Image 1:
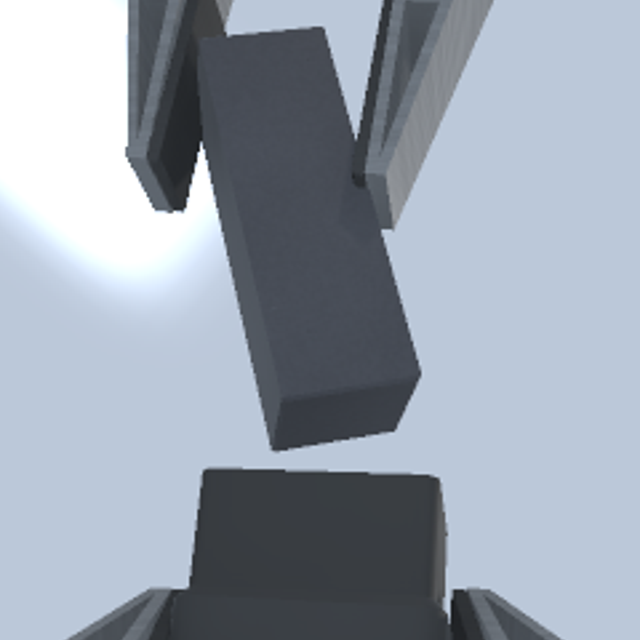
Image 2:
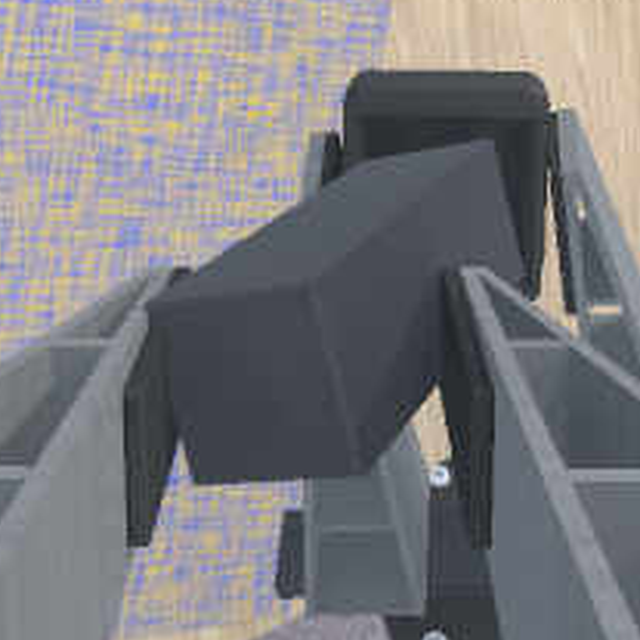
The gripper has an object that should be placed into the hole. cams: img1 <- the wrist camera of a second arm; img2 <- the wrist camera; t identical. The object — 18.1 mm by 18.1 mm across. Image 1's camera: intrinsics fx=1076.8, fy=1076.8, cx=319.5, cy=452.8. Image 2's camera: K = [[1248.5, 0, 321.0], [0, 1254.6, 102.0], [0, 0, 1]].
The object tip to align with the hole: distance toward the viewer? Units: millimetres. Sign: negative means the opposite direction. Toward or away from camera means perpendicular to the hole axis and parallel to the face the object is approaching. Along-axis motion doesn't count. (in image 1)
2
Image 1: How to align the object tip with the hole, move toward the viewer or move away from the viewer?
Toward
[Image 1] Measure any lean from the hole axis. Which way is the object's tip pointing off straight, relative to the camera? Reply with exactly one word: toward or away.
toward
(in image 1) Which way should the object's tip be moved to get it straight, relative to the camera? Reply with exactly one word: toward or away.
away
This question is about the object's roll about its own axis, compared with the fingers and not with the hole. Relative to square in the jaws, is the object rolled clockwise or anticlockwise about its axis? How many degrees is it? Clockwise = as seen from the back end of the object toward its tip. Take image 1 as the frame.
Anticlockwise, 15 deg
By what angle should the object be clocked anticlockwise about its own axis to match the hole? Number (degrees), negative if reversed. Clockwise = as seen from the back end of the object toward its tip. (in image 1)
-15
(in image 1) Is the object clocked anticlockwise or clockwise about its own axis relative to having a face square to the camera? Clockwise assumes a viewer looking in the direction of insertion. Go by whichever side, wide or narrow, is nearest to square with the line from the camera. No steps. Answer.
Anticlockwise
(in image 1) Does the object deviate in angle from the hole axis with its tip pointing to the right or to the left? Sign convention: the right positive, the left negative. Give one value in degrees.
17
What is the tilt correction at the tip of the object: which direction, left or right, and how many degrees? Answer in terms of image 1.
Left, 17°
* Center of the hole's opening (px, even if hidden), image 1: (333, 504)
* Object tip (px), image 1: (343, 417)
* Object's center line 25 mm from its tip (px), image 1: (302, 254)
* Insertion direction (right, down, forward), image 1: [-0.08, 0.95, -0.31]
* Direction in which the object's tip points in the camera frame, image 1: [0.22, 0.92, -0.33]
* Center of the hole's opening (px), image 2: (443, 205)
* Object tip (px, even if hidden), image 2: (443, 215)
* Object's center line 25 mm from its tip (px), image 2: (374, 277)
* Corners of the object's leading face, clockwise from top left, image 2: (369, 163), (490, 141), (521, 270), (399, 286)
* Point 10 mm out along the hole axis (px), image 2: (442, 225)
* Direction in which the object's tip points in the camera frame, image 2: [0.40, -0.20, 0.90]
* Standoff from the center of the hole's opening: 13 mm
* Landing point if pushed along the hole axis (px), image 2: (445, 190)
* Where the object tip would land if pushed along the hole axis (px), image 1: (336, 509)
